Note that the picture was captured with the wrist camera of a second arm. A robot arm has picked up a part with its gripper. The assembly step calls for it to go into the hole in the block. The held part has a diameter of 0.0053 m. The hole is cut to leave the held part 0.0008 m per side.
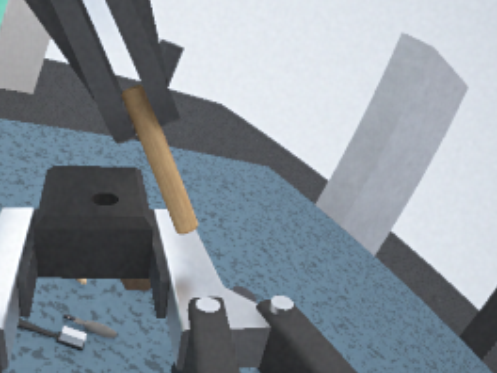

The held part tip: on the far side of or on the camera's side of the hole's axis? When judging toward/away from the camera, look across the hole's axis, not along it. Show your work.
Leading end at (188, 230), hole at (104, 198)
Gap along the axis ≈ 1.2 mm
Pushed straight in, it lands at (187, 235)
Its miss has a component of 30.5 px towards the camera
Scale that way ≈ 2.11 px/mm
Offset = 30.5 / 2.11 = 14.5 mm
Answer: Camera's side

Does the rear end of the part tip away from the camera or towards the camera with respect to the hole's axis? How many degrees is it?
19 deg away

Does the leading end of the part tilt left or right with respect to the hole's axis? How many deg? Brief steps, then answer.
Leading end at (188, 230)
30 mm back along its center line: (137, 103)
If it were straight, that would be at (202, 99)
The difference has a component of 62.6 px left
At about 4.88 px/mm, that's 62.6 / 4.88 = 12.8 mm
Its rear end leans asin(12.8 / 30) = 25° that way, so its leading end points right
Answer: 25 deg right
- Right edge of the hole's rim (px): (118, 199)
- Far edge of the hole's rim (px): (106, 192)
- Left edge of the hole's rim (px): (91, 198)
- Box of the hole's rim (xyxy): [91, 192, 118, 205]
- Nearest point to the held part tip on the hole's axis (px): (105, 194)
